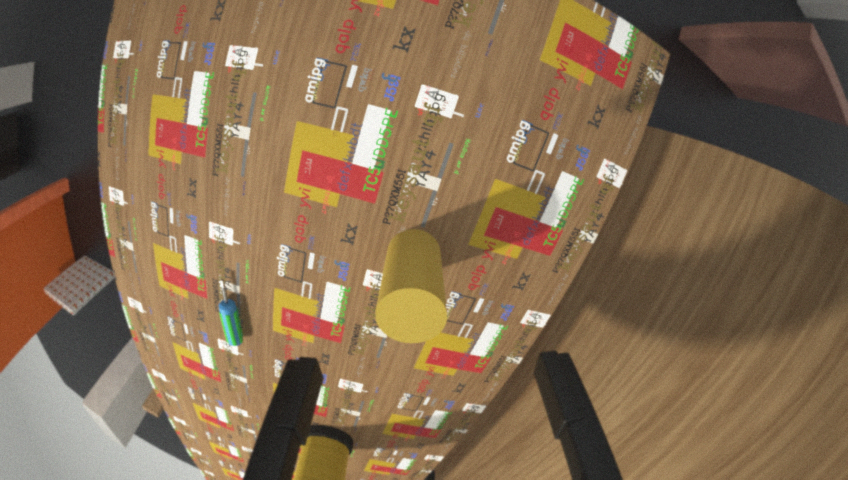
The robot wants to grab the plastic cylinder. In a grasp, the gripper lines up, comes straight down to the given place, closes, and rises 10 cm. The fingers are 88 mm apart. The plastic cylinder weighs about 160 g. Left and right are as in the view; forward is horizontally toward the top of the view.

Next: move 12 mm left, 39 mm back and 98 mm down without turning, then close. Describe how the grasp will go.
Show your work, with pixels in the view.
Open fingertips: [347, 301] and [469, 299]
Their height above the table: 83 mm
Way in: clear.
The fingers overlap it by 11 mm from their tips.
Width at the pads: 49 mm
Once gripped, the pads press on it head-on.
Weight: about 160 g
Center of mass: [412, 280], 6 mm horizontally from the middle of where it's gripped
The pads can hold that.
Answer: It's held firmly, and lifts cleanly.

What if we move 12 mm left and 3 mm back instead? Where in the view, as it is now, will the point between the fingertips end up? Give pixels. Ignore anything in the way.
[398, 375]

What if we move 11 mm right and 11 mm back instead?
[455, 385]

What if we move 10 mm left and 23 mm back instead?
[406, 403]

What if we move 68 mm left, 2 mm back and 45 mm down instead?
[299, 303]
